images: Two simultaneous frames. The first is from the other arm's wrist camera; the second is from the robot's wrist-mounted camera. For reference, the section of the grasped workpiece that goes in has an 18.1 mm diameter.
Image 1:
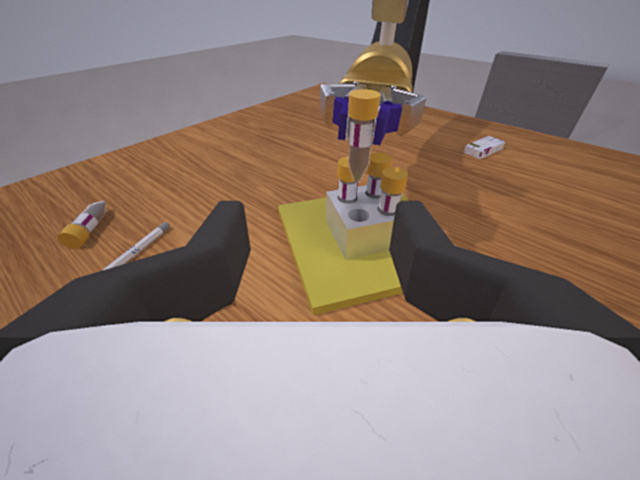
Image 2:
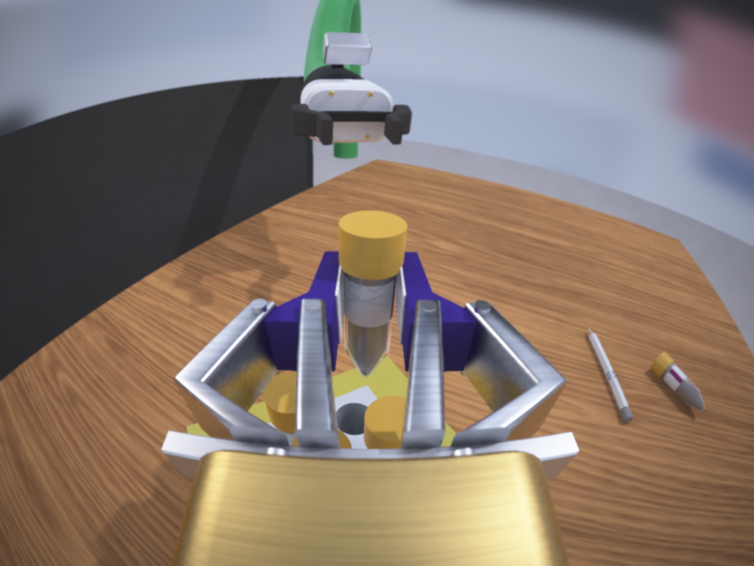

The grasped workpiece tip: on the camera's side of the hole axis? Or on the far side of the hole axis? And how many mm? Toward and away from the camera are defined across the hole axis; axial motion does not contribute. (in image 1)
Far side, 0.3 mm

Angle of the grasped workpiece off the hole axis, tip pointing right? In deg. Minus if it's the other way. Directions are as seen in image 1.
0
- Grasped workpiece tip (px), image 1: (356, 181)
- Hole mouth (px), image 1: (358, 215)
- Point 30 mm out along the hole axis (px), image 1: (361, 187)
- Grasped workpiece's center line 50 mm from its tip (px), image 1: (362, 122)
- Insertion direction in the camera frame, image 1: [0.00, 0.75, 0.66]
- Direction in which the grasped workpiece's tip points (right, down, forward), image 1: [0.00, 0.75, 0.66]
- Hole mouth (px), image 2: (354, 418)
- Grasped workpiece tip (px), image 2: (365, 373)
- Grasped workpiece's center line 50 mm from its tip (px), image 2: (370, 275)
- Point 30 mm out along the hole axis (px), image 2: (354, 380)
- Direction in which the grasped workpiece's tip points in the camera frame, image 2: [-0.05, 0.83, 0.55]
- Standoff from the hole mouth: 35.0 mm
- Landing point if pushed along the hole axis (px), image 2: (363, 418)
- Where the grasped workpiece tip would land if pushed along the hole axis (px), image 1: (353, 214)
